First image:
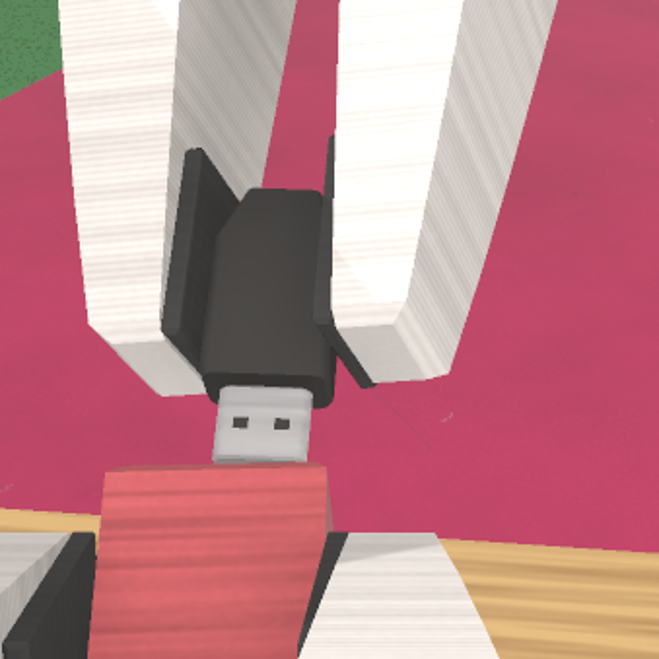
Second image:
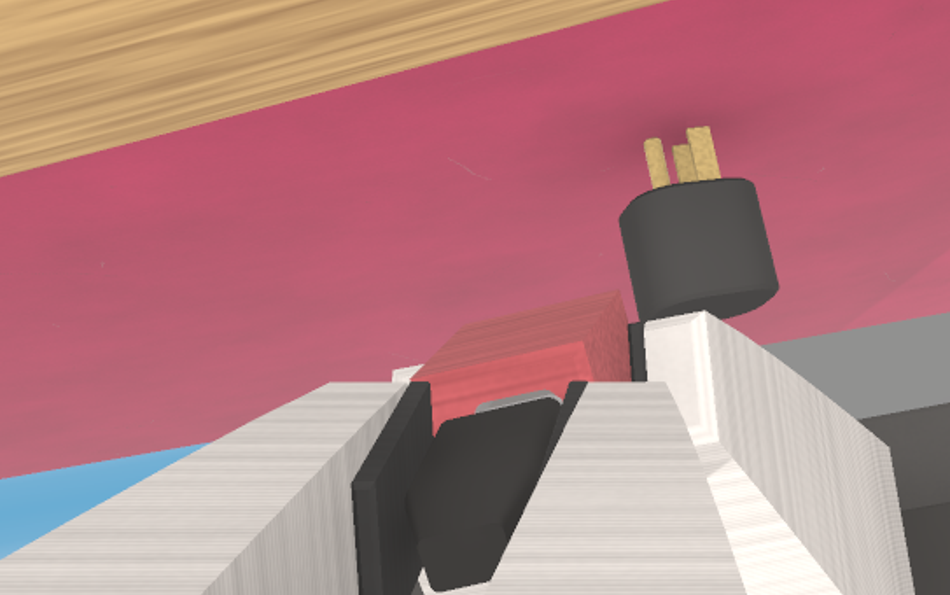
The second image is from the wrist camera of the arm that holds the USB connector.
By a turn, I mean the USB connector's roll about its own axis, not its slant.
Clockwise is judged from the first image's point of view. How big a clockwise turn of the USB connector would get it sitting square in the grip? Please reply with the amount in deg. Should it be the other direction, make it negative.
-14
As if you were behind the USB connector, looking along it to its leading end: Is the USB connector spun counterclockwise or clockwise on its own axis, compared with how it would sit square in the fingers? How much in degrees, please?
14° counterclockwise
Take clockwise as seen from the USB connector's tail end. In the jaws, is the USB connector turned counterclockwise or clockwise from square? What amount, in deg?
14° counterclockwise
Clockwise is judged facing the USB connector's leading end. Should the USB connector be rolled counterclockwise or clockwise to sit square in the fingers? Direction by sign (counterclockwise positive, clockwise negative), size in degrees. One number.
14
